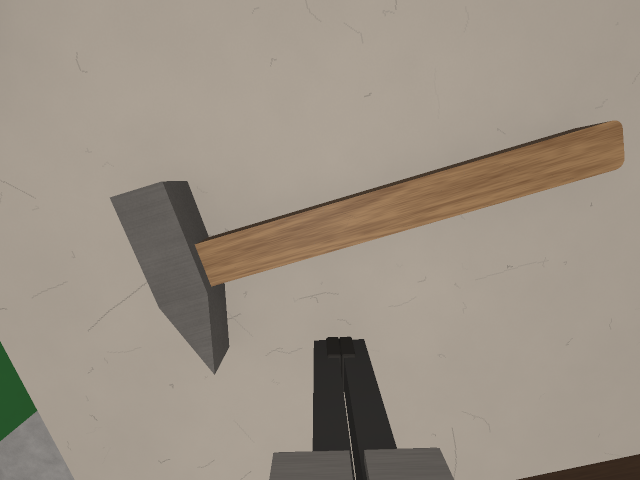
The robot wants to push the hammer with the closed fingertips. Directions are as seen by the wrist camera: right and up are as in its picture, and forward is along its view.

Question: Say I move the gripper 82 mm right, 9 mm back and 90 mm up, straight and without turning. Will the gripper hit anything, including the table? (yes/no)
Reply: yes
